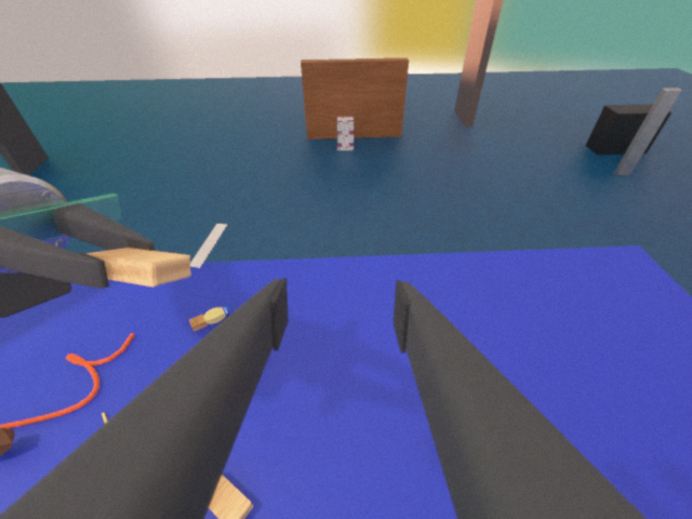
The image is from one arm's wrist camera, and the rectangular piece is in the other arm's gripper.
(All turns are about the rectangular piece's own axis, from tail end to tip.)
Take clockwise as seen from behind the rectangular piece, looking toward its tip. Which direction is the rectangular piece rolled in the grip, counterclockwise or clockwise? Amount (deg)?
11° counterclockwise
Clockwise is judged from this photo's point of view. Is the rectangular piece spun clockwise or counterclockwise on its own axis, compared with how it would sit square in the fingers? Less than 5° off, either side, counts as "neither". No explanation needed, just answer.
clockwise
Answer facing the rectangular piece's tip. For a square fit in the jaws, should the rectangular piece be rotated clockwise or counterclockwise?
counterclockwise
